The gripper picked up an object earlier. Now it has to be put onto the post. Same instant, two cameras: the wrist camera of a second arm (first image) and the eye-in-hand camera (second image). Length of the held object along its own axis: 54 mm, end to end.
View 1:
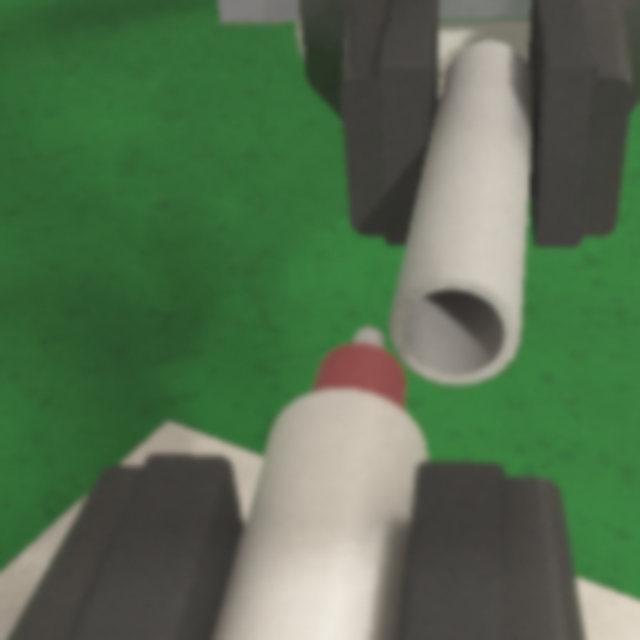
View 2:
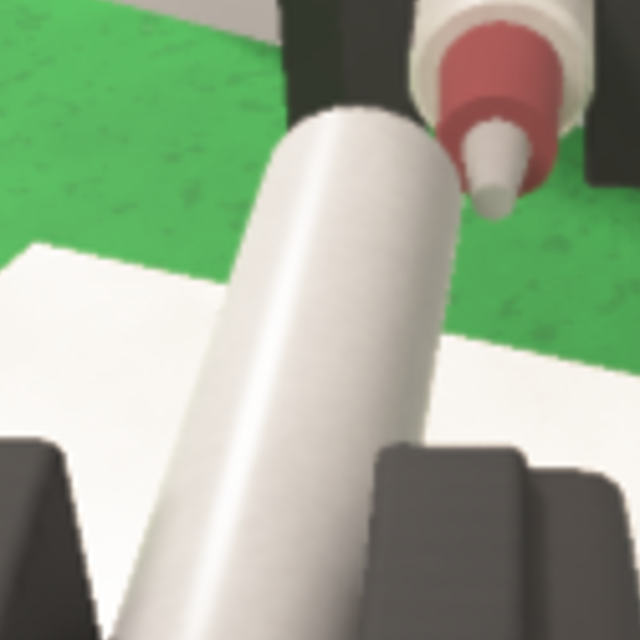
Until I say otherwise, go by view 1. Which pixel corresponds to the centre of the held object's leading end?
(453, 333)

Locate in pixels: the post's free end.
(369, 339)

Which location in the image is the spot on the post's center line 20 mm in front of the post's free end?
(390, 228)

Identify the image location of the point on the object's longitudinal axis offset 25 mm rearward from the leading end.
(473, 197)

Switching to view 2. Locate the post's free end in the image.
(492, 202)

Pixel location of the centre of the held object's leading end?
(364, 194)

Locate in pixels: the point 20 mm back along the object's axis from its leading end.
(310, 410)

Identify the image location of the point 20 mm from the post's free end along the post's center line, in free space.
(478, 424)

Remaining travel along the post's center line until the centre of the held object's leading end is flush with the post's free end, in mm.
0.4 mm

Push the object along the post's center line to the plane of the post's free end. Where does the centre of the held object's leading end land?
(365, 190)

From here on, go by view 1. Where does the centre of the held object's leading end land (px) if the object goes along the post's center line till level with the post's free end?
(453, 335)

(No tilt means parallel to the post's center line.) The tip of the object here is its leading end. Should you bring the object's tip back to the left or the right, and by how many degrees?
The right, 2°

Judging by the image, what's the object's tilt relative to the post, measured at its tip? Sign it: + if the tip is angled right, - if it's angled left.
-2°

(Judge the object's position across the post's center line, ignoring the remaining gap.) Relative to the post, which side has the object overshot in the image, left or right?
Right

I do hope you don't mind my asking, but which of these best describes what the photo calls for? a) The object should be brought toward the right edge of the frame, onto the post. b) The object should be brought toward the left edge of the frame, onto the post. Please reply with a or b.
b

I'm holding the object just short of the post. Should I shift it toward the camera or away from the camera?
I should shift it away from the camera.

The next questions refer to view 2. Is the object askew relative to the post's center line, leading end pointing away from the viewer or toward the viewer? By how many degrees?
0 degrees

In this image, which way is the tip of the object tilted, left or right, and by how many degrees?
Right, 2 degrees

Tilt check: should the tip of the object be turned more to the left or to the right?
left
